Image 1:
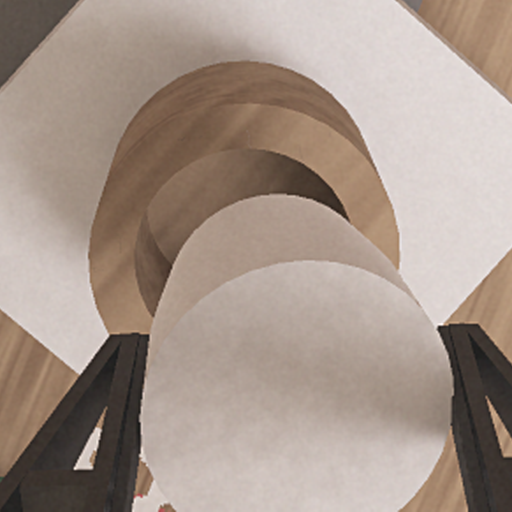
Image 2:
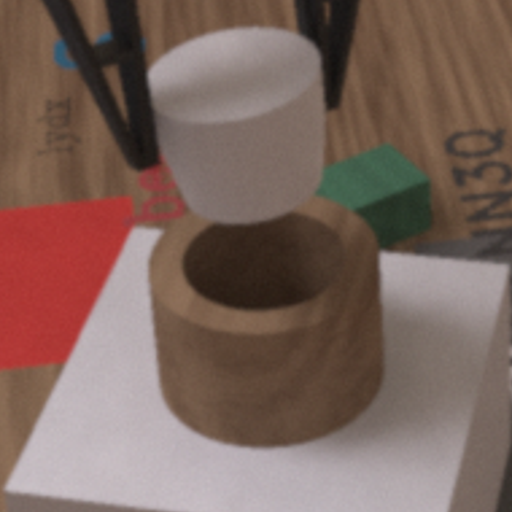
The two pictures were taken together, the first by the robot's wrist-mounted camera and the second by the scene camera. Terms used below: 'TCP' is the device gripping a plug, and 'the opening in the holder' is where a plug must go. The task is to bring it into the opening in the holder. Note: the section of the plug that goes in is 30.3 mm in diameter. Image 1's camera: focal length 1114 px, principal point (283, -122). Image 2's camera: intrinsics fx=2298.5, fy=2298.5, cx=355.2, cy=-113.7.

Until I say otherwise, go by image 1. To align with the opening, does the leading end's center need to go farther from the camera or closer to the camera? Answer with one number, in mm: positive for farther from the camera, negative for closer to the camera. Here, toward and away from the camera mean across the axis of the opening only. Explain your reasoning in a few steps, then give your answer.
Image 1: leading end at (272, 293), opening at (245, 257)
Image 2: leading end at (253, 183), opening at (263, 258)
Let g be the gap along the axis, d the offset away from image 1's camera, and s the offset to the right in image 1
s ≈ 3.1 mm
In image 1 it looks 4.4 mm out along the axis: 0.37 g + 0.93 d - 0.02 s = 4.4
In image 2 it looks 13.8 mm out along the axis: 0.8 g + 0.53 d - 0.3 s = 13.8
Solving: g = 20.7 mm, d = -3.4 mm
Final answer: 3.4
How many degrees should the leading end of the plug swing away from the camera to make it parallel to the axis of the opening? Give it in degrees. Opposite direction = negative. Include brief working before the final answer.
If it were straight, the plug would be seen about 24° from end-on
It's seen about 29° from end-on
Its back end leans 29 - 24 = 5° farther from the camera, so its leading end points closer to the camera
Final answer: 5
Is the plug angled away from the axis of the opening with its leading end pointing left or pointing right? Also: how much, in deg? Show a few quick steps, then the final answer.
Leading end at (272, 293)
20 mm back along its center line: (295, 390)
If it were straight, that would be at (280, 375)
The difference has a component of 13.6 px right
At about 9.6 px/mm, that's 13.6 / 9.6 = 1.4 mm
Its back end leans asin(1.4 / 20) = 4° that way, so its leading end points left
Final answer: Left, 4°
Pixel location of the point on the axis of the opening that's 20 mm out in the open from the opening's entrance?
(248, 321)
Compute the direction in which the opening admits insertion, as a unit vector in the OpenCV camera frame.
[-0.05, -0.06, 1.00]
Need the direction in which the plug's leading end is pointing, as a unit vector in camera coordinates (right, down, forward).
[-0.13, -0.14, 0.98]
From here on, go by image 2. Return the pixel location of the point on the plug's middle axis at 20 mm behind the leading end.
(234, 90)
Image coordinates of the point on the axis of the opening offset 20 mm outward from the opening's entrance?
(257, 171)
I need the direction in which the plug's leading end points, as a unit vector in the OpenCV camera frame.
[0.15, 0.89, 0.44]
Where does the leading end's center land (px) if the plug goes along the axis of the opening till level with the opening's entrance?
(259, 274)
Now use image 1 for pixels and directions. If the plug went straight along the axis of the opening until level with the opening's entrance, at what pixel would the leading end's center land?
(265, 230)
